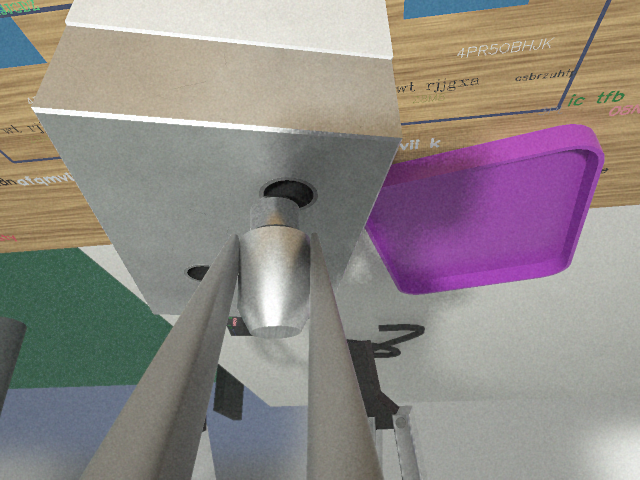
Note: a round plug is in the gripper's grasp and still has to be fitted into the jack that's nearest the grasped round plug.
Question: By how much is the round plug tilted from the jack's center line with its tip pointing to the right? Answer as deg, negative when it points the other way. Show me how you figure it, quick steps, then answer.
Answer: Tip at (275, 203)
30 mm back along its center line: (275, 292)
If it were straight, that would be at (271, 290)
The difference has a component of 4.3 px to the right
At about 3.48 px/mm, that's 4.3 / 3.48 = 1.2 mm
Its rear end leans asin(1.2 / 30) = 2° that way, so its tip points to the left
Final answer: -2
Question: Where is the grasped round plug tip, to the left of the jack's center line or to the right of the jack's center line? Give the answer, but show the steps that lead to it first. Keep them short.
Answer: Tip at (275, 203), jack at (288, 195)
Gap along the axis ≈ 2.6 mm
Pushed straight in, it lands at (275, 197)
Its miss has a component of 13.0 px to the left
Scale that way ≈ 3.11 px/mm
Offset = 13.0 / 3.11 = 4.2 mm
Final answer: Left
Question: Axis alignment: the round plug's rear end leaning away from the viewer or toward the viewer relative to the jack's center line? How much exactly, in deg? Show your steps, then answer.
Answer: Tip at (275, 203)
30 mm back along its center line: (275, 292)
If it were straight, that would be at (271, 290)
The difference has a component of 1.9 px away from the viewer
At about 1.33 px/mm, that's 1.9 / 1.33 = 1.4 mm
Its rear end leans asin(1.4 / 30) = 3° that way, so its tip points toward the viewer
Final answer: Away, 3 deg
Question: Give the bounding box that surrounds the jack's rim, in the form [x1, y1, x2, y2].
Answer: [263, 180, 313, 209]
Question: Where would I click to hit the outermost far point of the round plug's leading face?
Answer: (275, 212)
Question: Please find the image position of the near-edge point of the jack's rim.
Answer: (289, 180)
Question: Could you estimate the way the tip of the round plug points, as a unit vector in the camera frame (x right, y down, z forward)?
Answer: [-0.05, -0.90, 0.44]
